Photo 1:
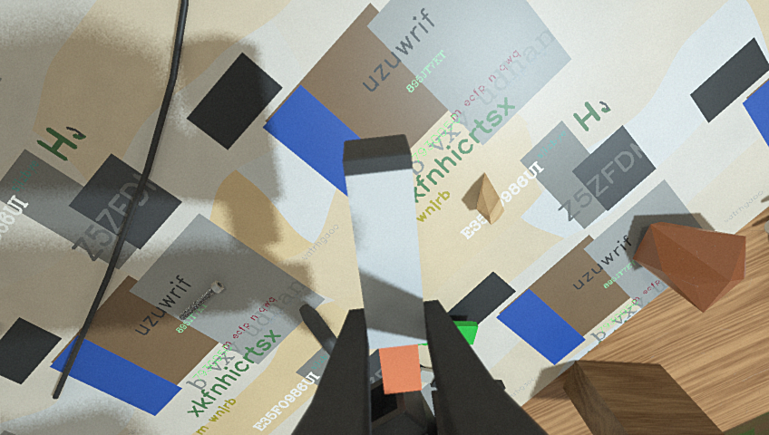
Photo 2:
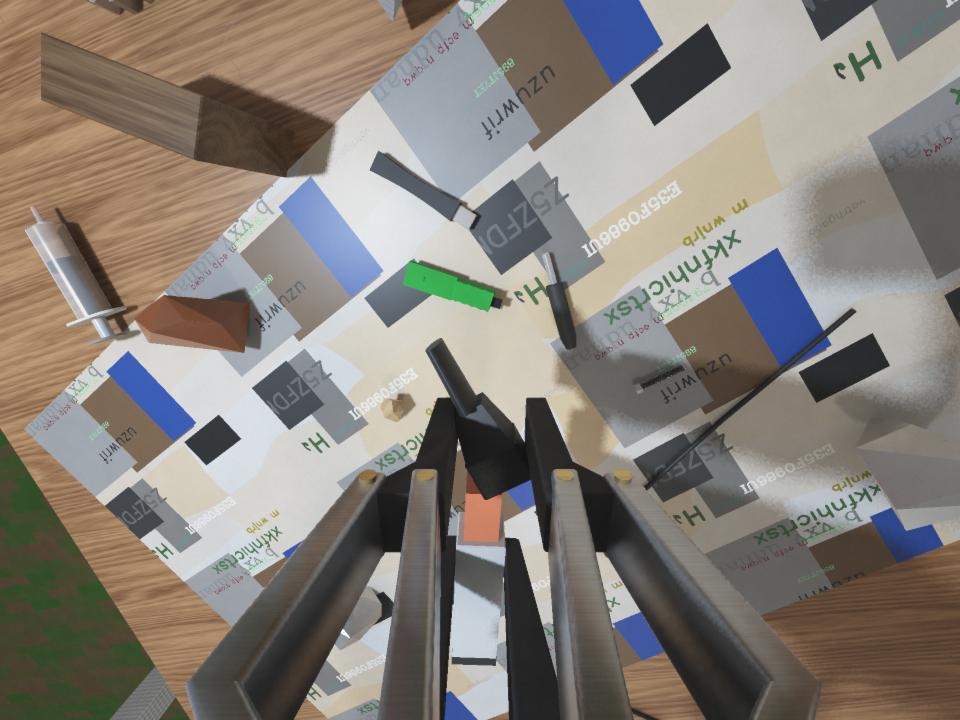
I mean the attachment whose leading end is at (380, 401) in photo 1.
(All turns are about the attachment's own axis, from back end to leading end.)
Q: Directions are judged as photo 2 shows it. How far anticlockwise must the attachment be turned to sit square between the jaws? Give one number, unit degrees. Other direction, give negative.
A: 2
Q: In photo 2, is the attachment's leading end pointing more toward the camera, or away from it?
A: Away
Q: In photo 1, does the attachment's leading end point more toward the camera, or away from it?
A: Toward
